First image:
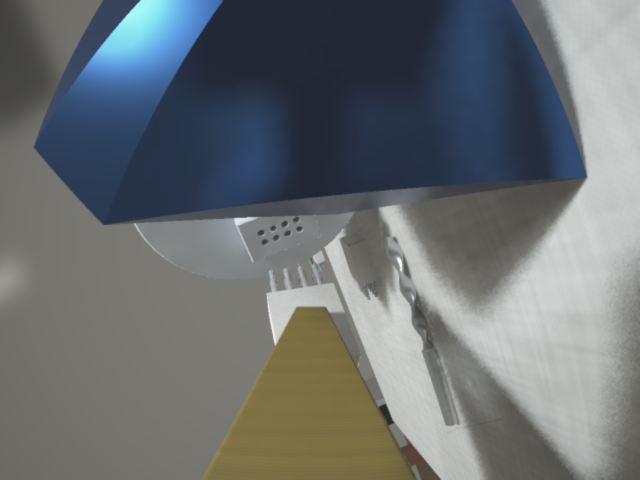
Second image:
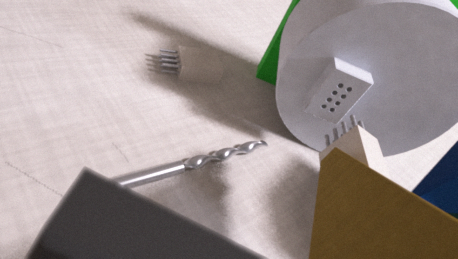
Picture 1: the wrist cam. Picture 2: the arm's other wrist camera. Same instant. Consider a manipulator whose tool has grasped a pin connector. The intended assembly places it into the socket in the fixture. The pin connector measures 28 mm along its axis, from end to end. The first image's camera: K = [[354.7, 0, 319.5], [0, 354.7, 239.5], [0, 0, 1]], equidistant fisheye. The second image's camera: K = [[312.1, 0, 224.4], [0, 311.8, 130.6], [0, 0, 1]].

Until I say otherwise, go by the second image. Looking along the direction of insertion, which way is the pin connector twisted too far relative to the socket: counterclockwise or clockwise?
clockwise

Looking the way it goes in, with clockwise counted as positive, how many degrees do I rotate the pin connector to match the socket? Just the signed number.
-13.3

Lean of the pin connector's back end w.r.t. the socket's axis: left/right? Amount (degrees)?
2.3° right

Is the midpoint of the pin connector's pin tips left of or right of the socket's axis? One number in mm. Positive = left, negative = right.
-0.8

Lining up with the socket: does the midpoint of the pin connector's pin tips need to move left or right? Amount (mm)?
0.8 mm left

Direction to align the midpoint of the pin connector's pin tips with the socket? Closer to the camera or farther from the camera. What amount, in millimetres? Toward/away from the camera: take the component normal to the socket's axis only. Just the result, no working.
0.9 mm farther

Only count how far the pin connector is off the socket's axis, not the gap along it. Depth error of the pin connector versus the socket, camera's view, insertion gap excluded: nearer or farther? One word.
nearer

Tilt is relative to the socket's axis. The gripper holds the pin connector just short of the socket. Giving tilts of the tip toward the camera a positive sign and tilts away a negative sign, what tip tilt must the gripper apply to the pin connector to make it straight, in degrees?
+4.3°
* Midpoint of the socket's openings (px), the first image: [280, 231]
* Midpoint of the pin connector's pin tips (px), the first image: [293, 274]
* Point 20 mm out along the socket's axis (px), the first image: [300, 278]
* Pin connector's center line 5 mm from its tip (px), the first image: [297, 288]
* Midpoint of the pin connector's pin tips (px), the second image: [343, 129]
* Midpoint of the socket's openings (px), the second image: [336, 98]
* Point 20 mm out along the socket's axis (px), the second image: [341, 136]
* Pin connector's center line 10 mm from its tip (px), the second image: [347, 149]
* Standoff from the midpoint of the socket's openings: 17.8 mm
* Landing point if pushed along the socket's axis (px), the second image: [338, 96]
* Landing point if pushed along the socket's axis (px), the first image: [276, 232]
